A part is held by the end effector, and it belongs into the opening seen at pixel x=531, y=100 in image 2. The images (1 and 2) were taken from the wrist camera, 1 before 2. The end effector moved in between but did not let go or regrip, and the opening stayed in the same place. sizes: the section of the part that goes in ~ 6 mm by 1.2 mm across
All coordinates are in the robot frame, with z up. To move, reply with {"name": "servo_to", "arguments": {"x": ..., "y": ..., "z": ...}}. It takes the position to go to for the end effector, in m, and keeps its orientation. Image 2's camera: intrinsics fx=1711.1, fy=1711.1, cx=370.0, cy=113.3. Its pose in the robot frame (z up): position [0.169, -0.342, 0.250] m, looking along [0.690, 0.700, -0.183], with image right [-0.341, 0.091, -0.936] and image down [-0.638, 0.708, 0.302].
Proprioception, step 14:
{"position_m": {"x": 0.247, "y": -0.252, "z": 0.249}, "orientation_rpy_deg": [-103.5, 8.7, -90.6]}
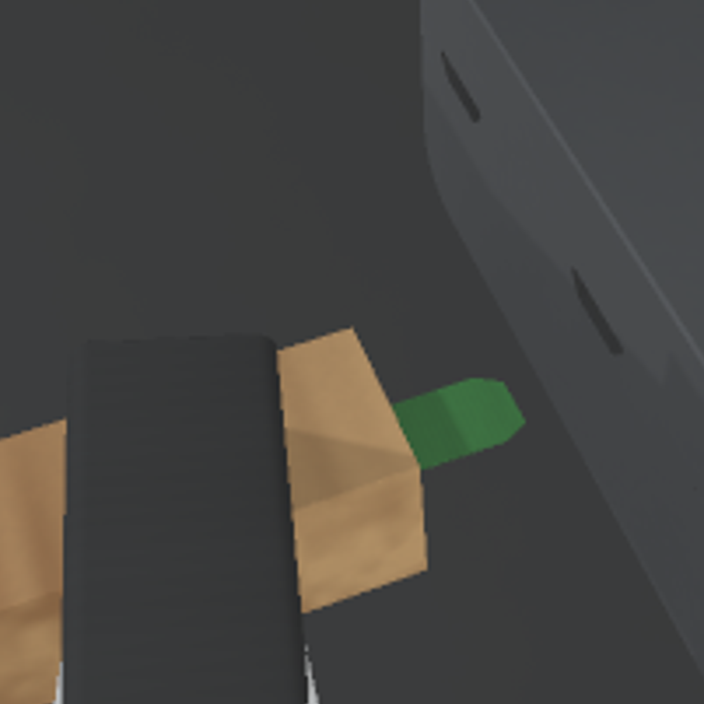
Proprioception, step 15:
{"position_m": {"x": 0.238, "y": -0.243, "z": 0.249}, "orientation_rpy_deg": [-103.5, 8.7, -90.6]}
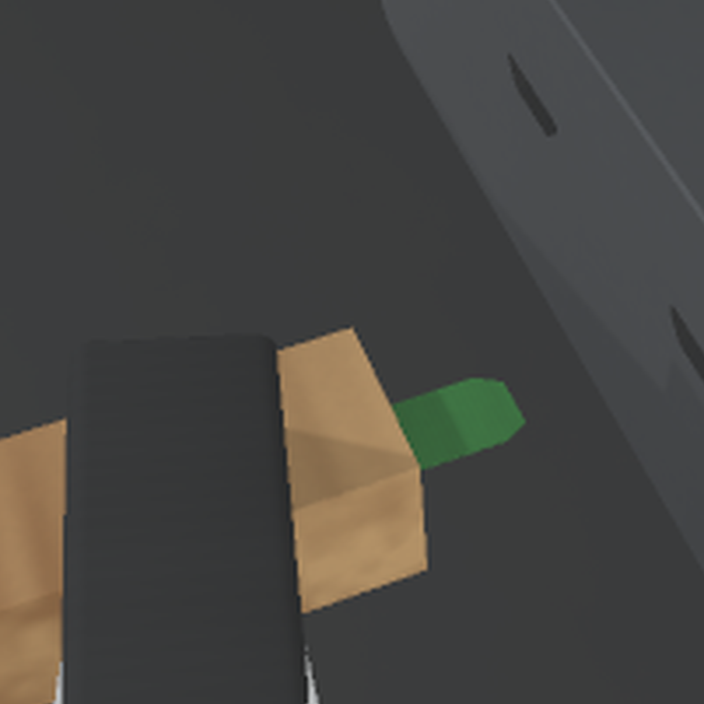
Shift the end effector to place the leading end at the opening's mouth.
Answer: {"name": "servo_to", "arguments": {"x": 0.237, "y": -0.274, "z": 0.247}}
